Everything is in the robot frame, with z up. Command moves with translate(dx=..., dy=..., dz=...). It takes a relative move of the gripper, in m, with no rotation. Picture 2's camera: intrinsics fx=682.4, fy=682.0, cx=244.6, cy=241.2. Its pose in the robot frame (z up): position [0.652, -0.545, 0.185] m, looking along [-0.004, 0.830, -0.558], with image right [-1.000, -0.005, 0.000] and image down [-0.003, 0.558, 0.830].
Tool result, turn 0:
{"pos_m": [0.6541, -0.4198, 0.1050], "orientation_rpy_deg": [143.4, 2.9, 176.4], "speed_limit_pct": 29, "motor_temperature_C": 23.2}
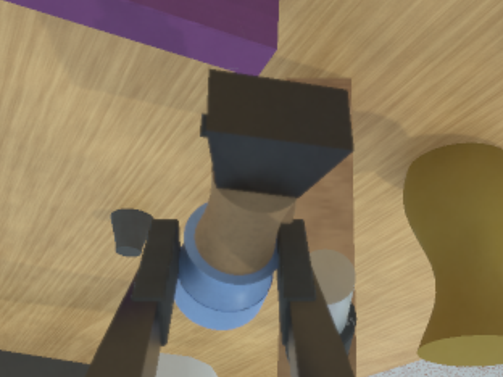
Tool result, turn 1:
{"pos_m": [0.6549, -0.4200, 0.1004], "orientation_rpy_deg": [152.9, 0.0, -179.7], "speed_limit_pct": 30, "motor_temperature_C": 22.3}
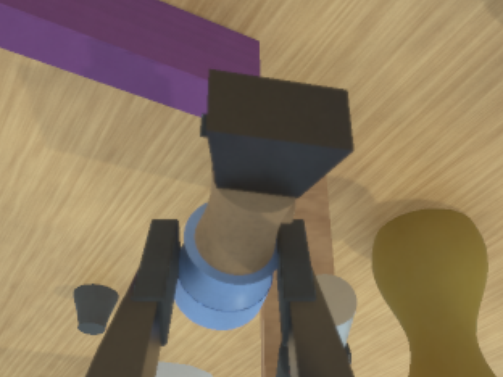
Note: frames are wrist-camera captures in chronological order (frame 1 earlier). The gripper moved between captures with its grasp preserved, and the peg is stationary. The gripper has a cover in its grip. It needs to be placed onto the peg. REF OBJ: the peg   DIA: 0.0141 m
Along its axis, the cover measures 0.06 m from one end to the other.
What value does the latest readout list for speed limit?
30%
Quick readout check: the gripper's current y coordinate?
-0.4200 m
